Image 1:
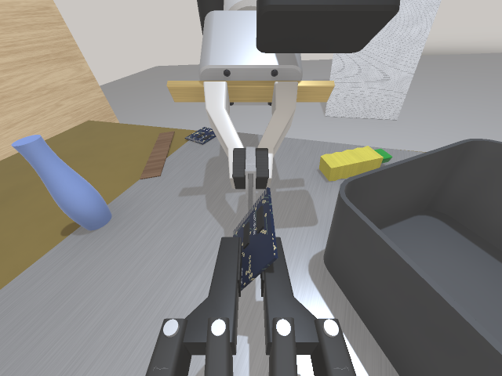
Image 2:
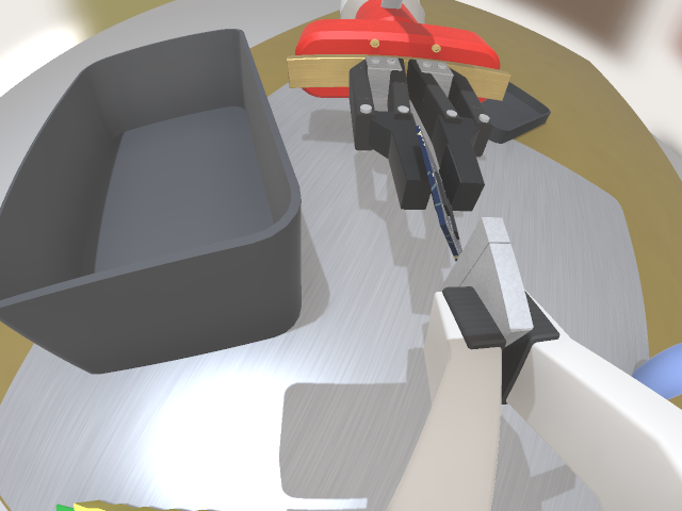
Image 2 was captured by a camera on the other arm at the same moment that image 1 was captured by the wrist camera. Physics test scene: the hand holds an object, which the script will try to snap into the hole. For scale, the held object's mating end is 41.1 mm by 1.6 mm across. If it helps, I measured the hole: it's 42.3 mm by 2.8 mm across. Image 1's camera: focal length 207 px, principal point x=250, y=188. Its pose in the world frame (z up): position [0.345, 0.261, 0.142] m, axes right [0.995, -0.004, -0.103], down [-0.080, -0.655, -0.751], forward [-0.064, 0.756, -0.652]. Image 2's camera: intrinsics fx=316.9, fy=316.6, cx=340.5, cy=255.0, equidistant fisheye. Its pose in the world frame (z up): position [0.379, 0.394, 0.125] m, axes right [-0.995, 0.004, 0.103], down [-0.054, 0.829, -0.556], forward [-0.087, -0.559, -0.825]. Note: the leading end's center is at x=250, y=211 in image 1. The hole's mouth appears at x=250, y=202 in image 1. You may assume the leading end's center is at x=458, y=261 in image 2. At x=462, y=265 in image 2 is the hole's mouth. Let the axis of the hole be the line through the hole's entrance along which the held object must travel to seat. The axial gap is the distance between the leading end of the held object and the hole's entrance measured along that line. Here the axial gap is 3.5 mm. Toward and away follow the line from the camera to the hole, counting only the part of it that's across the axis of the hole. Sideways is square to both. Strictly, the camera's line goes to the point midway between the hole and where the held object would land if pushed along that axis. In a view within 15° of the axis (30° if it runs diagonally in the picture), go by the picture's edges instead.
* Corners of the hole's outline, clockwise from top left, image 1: x=247, y=173, x=253, y=173, x=252, y=226, x=248, y=226
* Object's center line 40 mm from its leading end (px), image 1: x=249, y=276
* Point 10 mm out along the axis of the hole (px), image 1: x=250, y=215
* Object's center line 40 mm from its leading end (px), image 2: x=435, y=169
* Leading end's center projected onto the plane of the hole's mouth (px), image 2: x=460, y=271
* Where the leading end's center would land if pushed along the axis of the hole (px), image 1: x=250, y=207

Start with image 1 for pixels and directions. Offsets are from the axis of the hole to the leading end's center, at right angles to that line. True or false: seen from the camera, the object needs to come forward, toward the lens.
True

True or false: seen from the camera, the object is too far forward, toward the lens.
False

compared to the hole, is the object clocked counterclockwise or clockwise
clockwise

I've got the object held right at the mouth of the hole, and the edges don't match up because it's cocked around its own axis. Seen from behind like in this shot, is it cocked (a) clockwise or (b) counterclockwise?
a

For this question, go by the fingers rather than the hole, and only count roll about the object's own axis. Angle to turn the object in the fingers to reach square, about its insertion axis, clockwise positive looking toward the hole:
-29°

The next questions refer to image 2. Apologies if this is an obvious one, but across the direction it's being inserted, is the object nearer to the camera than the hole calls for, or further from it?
further

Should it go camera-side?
Yes.
